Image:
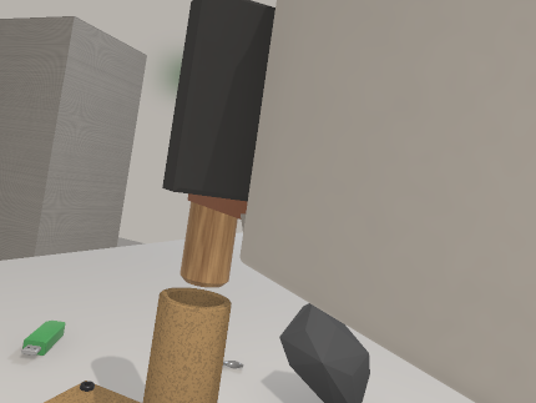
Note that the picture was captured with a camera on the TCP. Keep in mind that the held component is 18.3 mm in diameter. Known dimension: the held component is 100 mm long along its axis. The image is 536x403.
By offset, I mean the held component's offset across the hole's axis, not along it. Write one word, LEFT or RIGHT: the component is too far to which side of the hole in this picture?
RIGHT
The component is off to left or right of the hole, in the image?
Right
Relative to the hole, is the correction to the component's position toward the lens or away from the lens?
Away from the lens
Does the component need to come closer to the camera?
No.
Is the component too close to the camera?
Yes.
